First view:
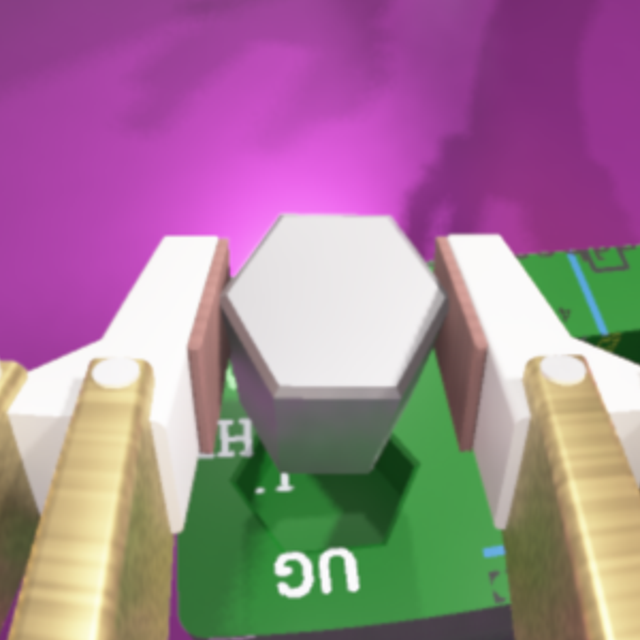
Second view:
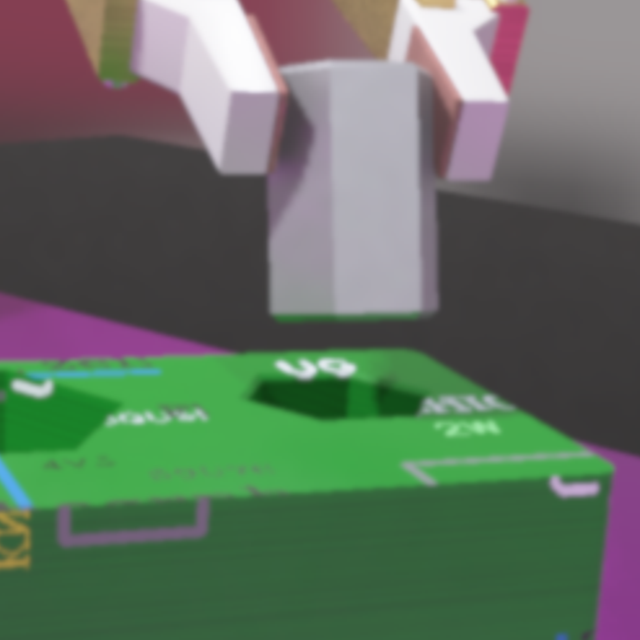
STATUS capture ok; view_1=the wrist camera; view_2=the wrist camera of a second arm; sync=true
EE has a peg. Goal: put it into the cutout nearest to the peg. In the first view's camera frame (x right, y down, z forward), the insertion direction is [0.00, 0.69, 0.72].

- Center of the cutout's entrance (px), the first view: (325, 473)
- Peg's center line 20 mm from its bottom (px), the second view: (353, 205)
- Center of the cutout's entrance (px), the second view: (337, 394)
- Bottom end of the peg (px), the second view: (355, 318)
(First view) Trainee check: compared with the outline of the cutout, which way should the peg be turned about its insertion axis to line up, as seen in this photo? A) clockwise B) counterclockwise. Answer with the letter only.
B
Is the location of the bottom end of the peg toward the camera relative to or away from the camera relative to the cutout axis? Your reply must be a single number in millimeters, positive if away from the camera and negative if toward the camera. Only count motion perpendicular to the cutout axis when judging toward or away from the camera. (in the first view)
6.6
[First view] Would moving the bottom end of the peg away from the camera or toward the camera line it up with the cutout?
Toward
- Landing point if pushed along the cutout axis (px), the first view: (323, 444)
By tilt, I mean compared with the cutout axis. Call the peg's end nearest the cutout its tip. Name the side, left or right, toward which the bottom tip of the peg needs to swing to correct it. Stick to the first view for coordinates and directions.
right
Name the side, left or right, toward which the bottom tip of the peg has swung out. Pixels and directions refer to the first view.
left
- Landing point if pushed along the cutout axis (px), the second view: (349, 404)
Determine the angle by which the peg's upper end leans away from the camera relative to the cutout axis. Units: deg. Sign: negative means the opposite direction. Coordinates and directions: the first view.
-12
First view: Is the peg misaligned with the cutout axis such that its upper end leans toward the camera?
Yes
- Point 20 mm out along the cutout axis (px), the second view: (344, 287)
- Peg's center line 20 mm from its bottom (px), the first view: (328, 364)
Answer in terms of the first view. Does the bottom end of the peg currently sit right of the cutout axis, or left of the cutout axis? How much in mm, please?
Left, 0.7 mm
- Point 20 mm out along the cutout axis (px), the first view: (327, 424)
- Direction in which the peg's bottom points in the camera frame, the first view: [-0.03, 0.52, 0.85]
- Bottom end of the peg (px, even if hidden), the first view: (323, 404)
